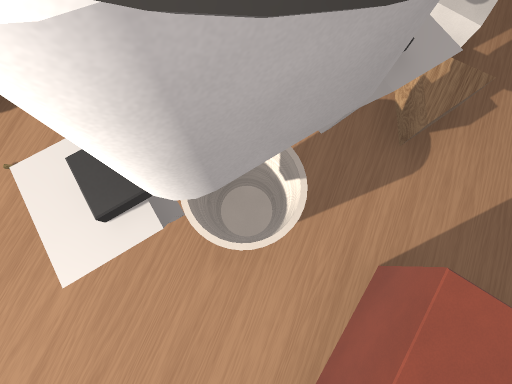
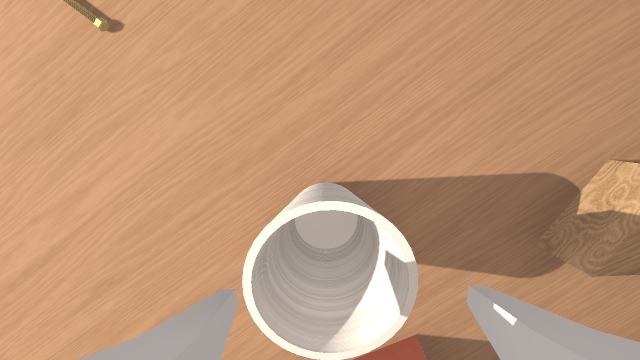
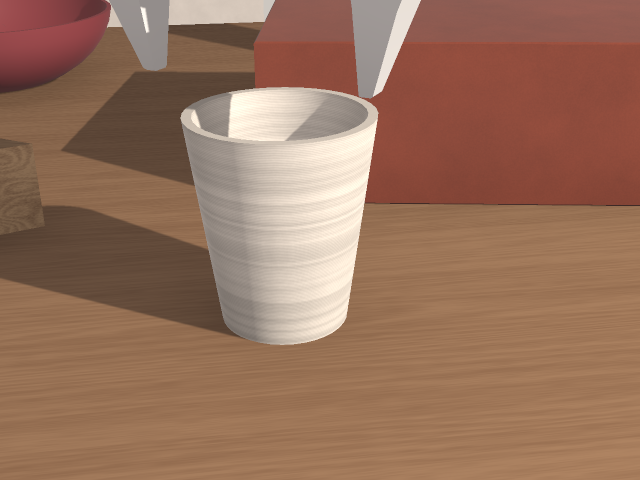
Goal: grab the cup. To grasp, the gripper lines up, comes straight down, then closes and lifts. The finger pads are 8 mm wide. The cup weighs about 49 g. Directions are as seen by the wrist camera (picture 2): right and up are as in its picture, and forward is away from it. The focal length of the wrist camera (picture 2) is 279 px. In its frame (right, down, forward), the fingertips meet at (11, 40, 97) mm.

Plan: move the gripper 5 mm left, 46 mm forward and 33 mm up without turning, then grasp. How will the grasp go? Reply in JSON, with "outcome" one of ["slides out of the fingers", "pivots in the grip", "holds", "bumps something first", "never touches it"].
{"outcome": "holds"}

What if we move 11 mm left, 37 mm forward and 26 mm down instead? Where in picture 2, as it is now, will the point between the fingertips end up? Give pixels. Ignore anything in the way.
(320, 318)

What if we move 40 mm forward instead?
(342, 262)

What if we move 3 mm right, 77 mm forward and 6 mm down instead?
(342, 254)
